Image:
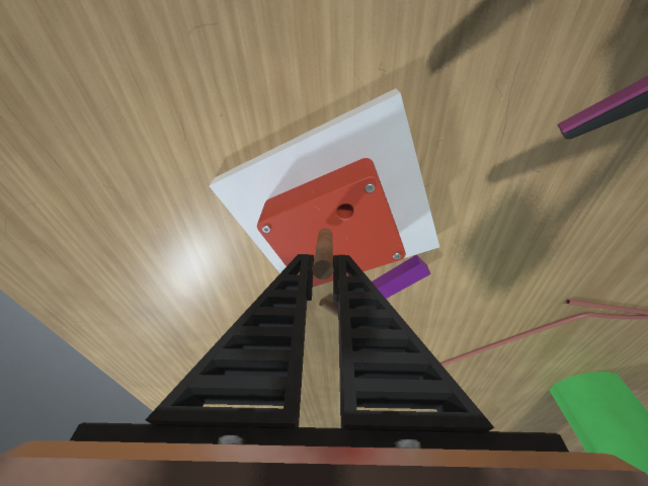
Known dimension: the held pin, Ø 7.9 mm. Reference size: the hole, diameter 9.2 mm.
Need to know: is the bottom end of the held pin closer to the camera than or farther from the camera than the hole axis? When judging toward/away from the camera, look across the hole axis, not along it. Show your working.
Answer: Tip at (325, 235), hole at (345, 212)
Gap along the axis ≈ 4.6 mm
Pushed straight in, it lands at (325, 230)
Its miss has a component of 17.2 px farther from the camera
Scale that way ≈ 1.51 px/mm
Offset = 17.2 / 1.51 = 11.4 mm
Answer: farther
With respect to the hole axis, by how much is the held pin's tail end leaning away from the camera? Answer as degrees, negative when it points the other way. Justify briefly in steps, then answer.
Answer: Tip at (325, 235)
30 mm back along its center line: (324, 253)
If it were straight, that would be at (324, 274)
The difference has a component of 18.0 px closer to the camera
At about 1.61 px/mm, that's 18.0 / 1.61 = 11.2 mm
Its tail end leans asin(11.2 / 30) = 22° that way, so its tip points farther from the camera
Answer: -22
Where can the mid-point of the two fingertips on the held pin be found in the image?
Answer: (323, 258)
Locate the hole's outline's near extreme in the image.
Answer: (345, 204)
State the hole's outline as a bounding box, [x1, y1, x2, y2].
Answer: [336, 204, 354, 219]
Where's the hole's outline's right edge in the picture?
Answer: (354, 211)
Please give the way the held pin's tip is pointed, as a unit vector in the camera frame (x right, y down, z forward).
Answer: [0.02, -0.30, 0.95]
